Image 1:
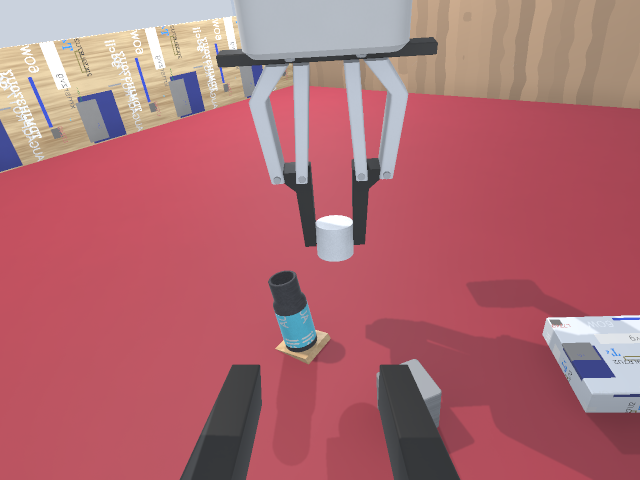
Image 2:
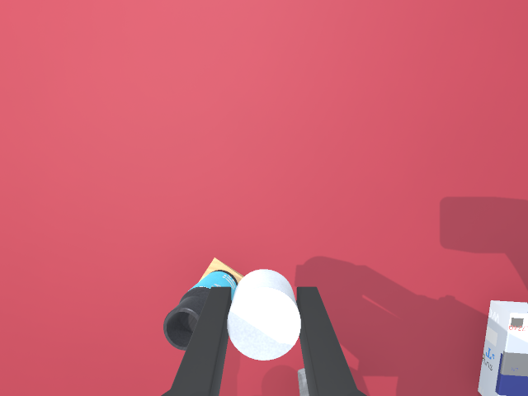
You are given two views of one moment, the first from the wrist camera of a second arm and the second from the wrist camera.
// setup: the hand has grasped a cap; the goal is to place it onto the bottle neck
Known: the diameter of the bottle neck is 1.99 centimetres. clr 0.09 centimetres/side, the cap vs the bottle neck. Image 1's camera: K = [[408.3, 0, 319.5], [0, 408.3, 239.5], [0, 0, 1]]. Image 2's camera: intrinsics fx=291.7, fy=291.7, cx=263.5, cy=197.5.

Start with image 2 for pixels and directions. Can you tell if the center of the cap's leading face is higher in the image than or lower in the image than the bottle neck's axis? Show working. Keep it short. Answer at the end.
Leading end at (264, 298), bottle neck at (183, 329)
Gap along the axis ≈ 2.2 mm
Pushed straight on, it lands at (264, 296)
Its miss has a component of 38.5 px up in the image
Scale that way ≈ 2.22 px/mm
Offset = 38.5 / 2.22 = 17.3 mm
Answer: higher
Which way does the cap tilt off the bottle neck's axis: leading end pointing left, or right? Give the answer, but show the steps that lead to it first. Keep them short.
Leading end at (264, 298)
20 mm back along its center line: (264, 319)
If it were straight, that would be at (254, 319)
The difference has a component of 9.0 px right
At about 2.77 px/mm, that's 9.0 / 2.77 = 3.2 mm
Its tail end leans asin(3.2 / 20) = 9° that way, so its leading end points left
Answer: left
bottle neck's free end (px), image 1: (282, 277)
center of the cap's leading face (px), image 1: (335, 253)
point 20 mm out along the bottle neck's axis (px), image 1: (274, 252)
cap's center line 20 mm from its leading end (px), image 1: (334, 227)
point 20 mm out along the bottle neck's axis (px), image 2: (160, 354)
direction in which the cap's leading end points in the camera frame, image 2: [0.00, -0.02, 1.00]
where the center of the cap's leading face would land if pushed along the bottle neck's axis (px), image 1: (336, 255)
